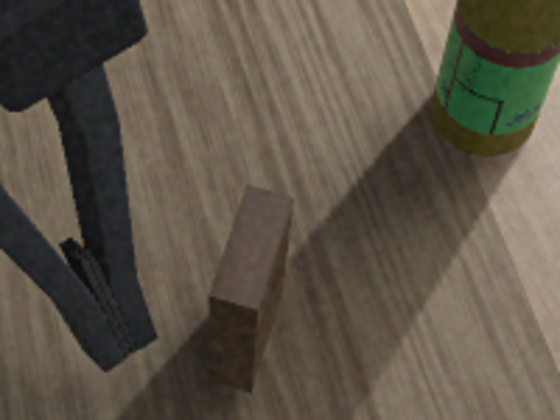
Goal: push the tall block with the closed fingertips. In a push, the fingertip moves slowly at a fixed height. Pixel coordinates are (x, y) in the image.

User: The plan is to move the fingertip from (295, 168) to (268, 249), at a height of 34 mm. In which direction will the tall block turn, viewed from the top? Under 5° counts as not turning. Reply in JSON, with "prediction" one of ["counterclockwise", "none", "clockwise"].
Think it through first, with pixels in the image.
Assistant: In the image, it goes mostly down.
The center of mass is at (249, 292).
The push's line passes through the center of mass.
Pushing down, through the center of mass, slides it with almost no turn.
Answer: {"prediction": "none"}
